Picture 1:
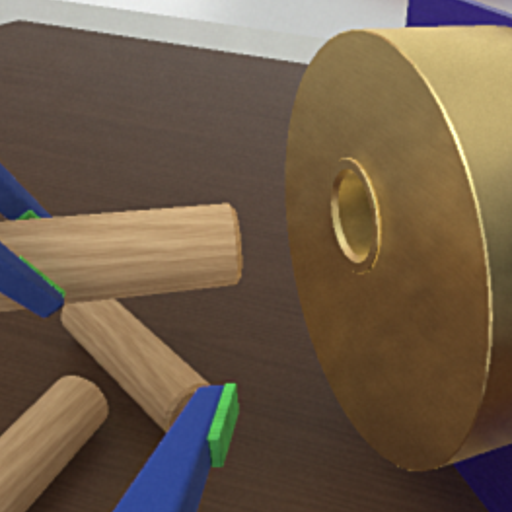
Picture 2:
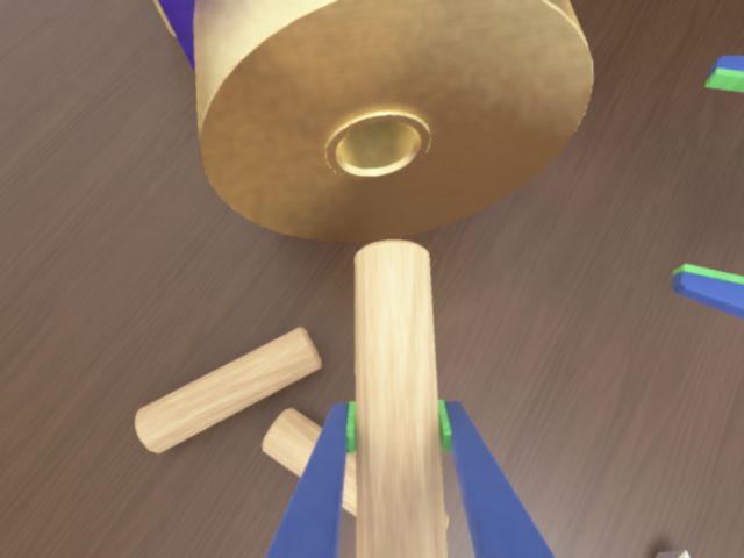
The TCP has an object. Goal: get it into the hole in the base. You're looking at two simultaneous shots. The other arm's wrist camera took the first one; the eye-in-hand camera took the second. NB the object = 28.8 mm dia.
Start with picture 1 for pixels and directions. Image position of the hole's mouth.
(350, 215)

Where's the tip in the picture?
(236, 243)

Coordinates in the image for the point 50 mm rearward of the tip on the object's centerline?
(85, 258)

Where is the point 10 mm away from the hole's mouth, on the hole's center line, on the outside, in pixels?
(326, 219)

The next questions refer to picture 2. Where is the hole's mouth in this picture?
(378, 150)

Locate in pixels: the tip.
(391, 252)

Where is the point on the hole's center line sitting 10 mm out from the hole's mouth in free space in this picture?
(382, 171)

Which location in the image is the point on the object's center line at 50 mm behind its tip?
(396, 383)

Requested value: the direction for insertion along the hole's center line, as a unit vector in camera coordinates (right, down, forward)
[-0.16, -0.93, 0.33]

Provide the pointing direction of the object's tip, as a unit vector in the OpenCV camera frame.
[-0.02, -0.95, 0.31]

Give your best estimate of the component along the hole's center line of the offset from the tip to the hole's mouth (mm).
43.4 mm

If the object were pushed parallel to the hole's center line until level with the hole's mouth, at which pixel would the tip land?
(373, 159)

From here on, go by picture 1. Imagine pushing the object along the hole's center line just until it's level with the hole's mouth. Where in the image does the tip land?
(347, 225)

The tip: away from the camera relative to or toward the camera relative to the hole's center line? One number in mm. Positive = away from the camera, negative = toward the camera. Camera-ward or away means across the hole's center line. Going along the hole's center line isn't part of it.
4.7

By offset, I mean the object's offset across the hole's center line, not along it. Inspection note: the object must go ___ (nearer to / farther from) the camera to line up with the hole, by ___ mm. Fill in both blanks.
Nearer to, 4.7 mm

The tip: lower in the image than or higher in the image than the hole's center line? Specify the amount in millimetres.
Lower, 3.6 mm

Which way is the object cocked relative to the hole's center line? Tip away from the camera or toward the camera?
Toward

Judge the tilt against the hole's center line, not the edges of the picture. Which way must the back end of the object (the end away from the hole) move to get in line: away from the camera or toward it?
Toward it

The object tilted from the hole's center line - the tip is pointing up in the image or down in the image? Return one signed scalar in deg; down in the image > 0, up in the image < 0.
3.4

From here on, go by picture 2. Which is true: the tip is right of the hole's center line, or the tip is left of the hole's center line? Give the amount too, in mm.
Left, 2.9 mm

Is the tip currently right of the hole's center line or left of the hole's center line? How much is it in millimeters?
Left, 2.9 mm
